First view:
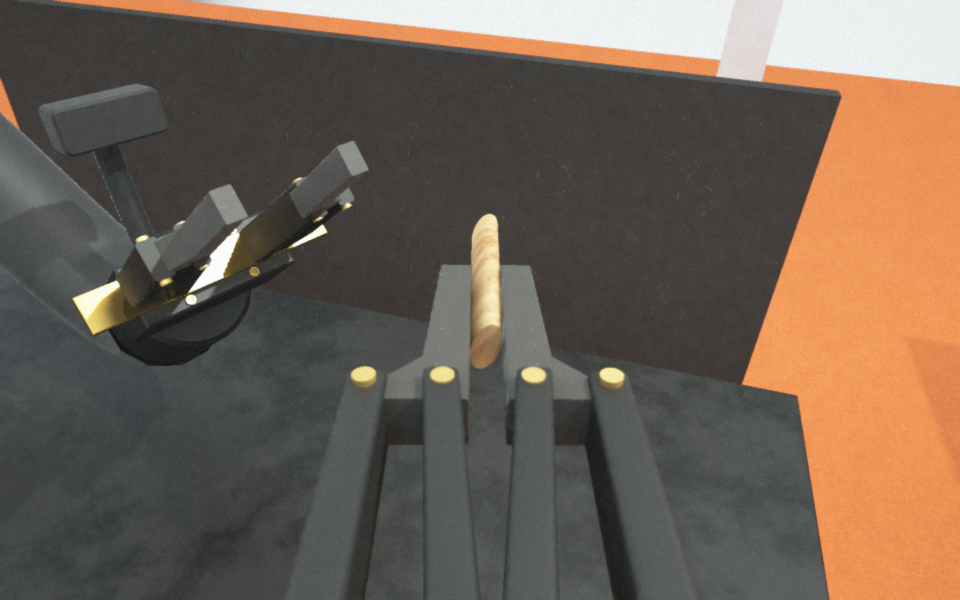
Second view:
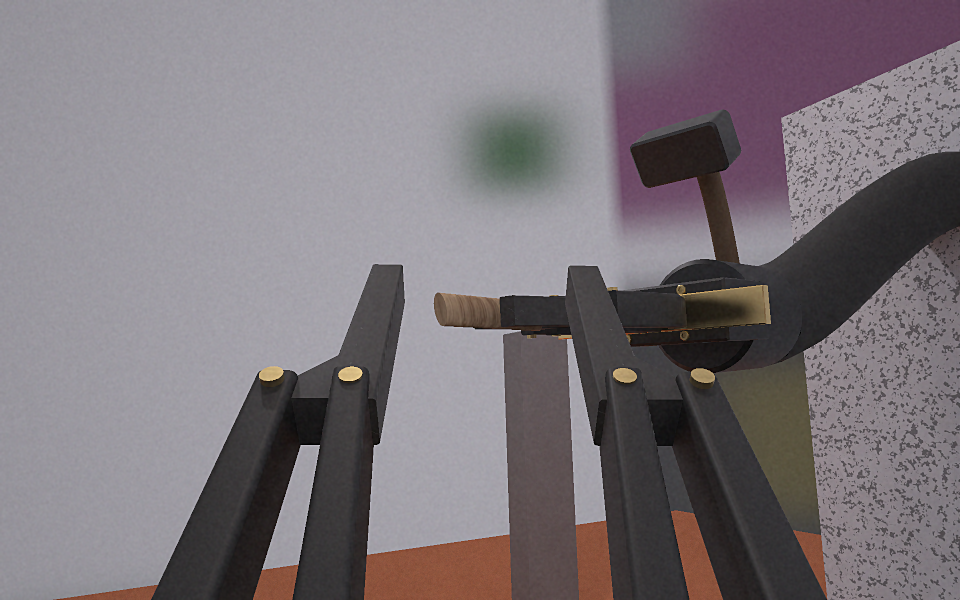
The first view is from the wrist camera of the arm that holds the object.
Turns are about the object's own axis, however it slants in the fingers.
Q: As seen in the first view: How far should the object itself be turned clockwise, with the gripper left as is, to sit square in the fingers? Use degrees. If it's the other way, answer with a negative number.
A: -17
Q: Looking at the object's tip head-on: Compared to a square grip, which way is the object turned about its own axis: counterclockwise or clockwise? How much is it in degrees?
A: Counterclockwise, 17°
